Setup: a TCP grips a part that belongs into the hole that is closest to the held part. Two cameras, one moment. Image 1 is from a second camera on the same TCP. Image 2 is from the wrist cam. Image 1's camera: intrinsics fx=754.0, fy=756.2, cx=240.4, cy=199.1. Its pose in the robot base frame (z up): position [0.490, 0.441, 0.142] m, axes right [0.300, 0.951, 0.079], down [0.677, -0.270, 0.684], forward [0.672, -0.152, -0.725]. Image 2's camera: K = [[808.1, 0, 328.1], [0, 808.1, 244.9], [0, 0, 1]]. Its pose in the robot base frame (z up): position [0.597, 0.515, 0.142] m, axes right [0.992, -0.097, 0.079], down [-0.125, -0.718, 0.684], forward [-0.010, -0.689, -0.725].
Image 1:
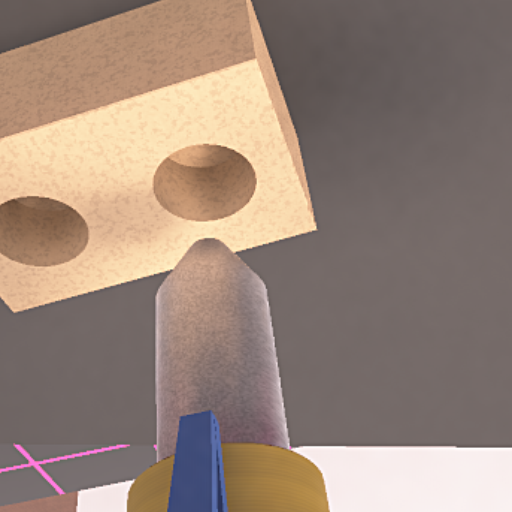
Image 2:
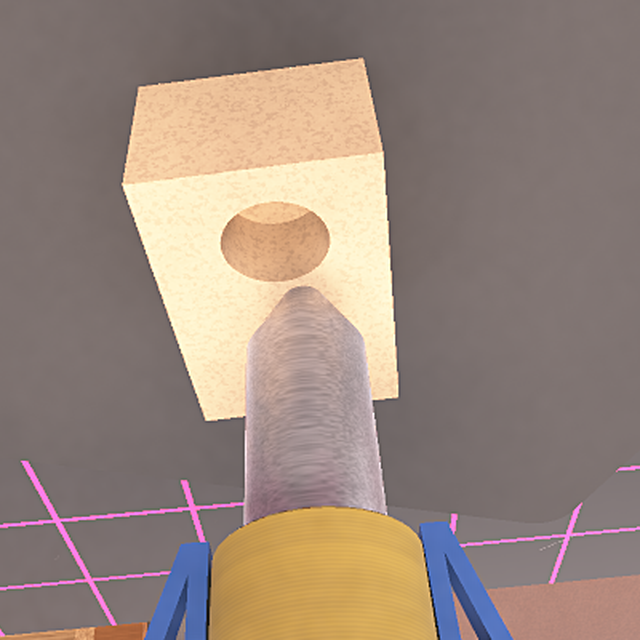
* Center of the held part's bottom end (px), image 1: (208, 251)
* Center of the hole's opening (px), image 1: (204, 184)
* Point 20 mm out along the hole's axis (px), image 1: (209, 260)
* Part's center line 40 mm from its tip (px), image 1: (222, 446)
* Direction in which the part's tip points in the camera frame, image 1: [-0.09, -0.67, 0.73]
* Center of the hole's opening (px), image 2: (275, 243)
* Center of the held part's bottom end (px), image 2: (303, 300)
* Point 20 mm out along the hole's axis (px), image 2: (279, 324)
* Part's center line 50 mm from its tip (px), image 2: (319, 579)
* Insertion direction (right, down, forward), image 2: [-0.08, -0.68, 0.72]
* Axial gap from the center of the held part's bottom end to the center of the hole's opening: 13.8 mm
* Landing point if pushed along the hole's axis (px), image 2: (298, 246)
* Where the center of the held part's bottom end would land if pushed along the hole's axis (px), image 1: (204, 201)
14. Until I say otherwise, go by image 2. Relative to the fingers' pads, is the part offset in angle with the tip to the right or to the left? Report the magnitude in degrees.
Right, 1 degree
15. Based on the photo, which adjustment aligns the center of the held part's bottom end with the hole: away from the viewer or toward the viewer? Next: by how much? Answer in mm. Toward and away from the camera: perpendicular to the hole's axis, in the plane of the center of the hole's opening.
Toward, 1.1 mm
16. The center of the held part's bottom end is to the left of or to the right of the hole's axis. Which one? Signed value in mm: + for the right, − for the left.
4.3
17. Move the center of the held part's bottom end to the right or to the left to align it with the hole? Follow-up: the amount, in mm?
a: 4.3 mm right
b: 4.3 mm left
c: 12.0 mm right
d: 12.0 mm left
b
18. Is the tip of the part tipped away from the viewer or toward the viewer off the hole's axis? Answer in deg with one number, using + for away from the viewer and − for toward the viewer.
1
